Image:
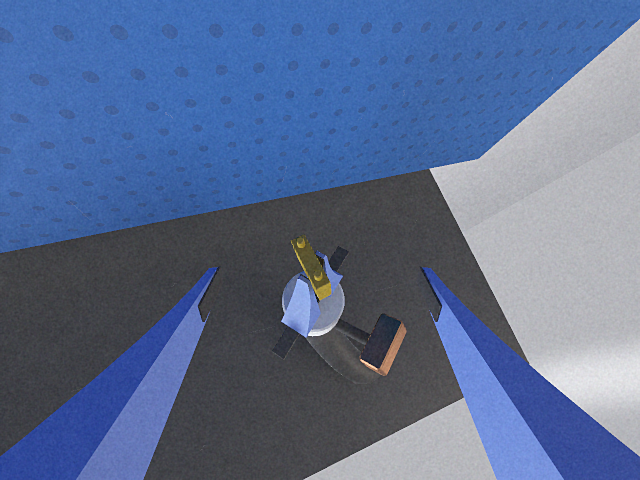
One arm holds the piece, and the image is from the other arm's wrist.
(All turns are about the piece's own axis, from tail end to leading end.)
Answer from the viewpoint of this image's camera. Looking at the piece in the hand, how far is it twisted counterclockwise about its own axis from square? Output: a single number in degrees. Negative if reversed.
-32
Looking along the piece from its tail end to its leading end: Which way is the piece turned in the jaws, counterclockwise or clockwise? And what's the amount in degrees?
Counterclockwise, 32°
